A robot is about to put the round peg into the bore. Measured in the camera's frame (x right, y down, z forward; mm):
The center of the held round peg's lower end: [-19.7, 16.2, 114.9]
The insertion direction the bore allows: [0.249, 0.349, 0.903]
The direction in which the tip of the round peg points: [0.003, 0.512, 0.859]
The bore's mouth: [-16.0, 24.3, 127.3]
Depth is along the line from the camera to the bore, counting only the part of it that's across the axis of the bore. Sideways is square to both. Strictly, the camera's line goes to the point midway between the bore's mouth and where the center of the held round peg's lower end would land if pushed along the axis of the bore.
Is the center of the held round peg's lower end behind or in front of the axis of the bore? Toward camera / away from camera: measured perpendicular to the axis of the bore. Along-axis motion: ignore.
behind

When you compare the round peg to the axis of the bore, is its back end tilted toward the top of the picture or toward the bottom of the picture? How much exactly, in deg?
15° up

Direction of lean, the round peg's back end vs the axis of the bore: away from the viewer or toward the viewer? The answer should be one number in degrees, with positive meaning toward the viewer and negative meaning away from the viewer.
+8

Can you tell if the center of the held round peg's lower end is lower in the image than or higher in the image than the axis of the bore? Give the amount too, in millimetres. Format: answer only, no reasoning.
3 mm higher
